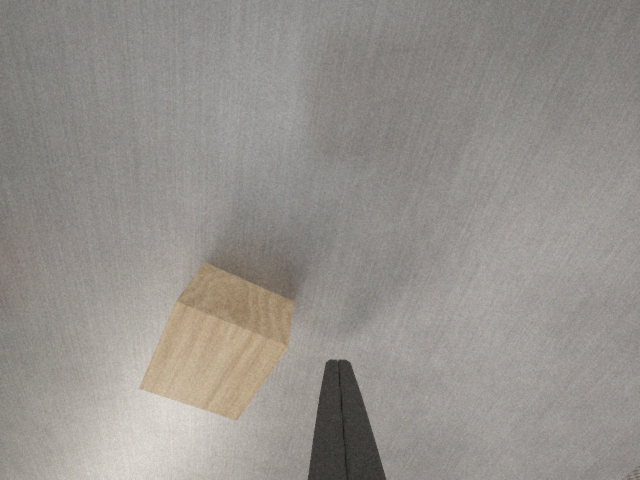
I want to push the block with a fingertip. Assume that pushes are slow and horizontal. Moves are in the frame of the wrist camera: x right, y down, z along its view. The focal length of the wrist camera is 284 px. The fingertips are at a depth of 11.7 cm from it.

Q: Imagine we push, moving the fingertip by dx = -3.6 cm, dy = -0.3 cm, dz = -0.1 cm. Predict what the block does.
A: It slides, and turns clockwise by about 20° (seen from above).

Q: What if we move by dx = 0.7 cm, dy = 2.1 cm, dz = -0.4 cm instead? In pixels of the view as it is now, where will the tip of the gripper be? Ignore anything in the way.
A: (354, 419)

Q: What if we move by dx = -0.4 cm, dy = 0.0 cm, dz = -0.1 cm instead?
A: (327, 363)
